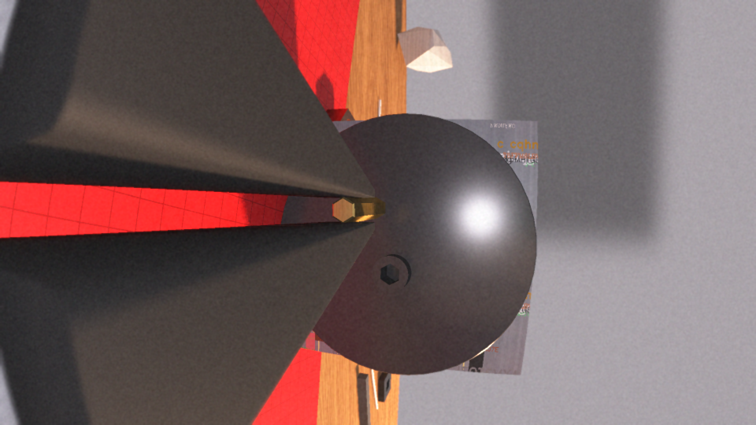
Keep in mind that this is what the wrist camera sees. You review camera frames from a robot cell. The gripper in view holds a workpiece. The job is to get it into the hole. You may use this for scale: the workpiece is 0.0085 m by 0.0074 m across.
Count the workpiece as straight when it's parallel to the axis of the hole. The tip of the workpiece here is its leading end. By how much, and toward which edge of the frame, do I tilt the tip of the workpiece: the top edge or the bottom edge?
2° toward the bottom edge
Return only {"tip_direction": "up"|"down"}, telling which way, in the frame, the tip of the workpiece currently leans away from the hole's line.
{"tip_direction": "up"}
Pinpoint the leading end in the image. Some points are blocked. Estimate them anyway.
(376, 207)
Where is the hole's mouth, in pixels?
(389, 274)
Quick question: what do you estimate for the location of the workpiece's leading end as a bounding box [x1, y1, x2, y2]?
[369, 199, 384, 216]
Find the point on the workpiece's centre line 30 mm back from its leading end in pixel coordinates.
(350, 209)
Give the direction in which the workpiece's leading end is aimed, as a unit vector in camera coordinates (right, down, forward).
[0.29, -0.02, 0.96]
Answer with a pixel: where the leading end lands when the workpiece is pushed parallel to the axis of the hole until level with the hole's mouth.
(377, 207)
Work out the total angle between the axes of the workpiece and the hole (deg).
2 degrees
